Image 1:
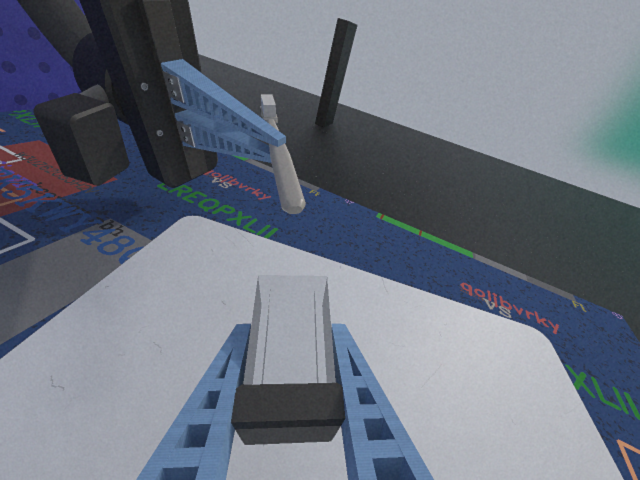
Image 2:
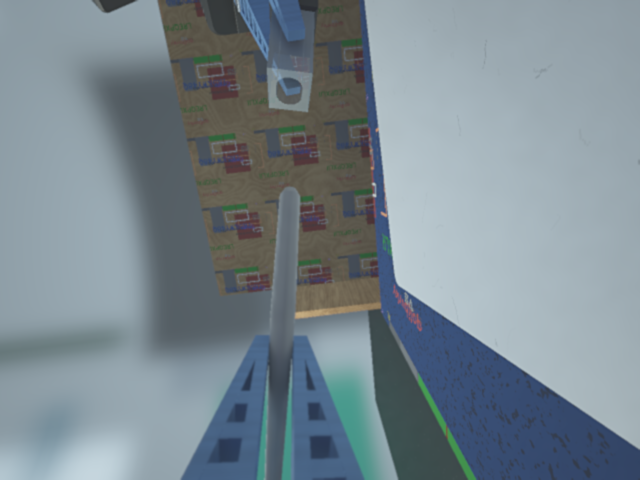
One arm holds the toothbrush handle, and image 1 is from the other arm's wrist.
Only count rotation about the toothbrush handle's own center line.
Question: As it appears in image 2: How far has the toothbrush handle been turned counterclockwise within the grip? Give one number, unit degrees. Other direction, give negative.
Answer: 0
